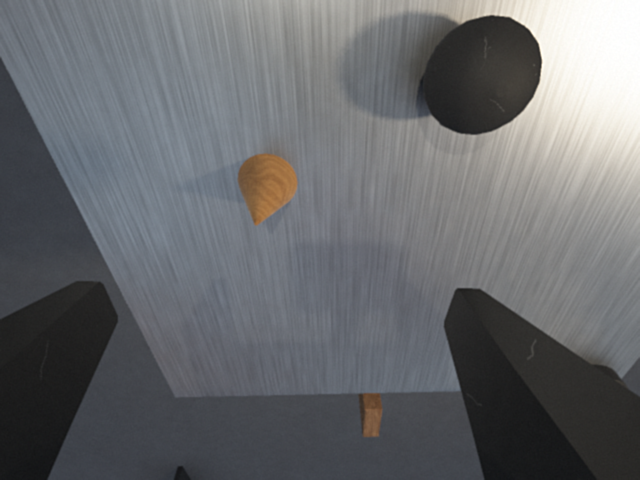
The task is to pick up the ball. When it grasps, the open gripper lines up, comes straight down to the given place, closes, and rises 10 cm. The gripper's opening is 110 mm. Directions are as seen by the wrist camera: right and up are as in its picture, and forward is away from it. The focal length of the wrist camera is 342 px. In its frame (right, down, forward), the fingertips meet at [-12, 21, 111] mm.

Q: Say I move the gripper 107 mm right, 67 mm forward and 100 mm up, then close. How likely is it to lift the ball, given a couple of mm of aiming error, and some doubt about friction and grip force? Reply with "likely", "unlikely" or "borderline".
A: likely

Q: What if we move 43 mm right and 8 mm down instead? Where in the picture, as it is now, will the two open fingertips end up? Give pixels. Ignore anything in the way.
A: [243, 326] and [578, 331]
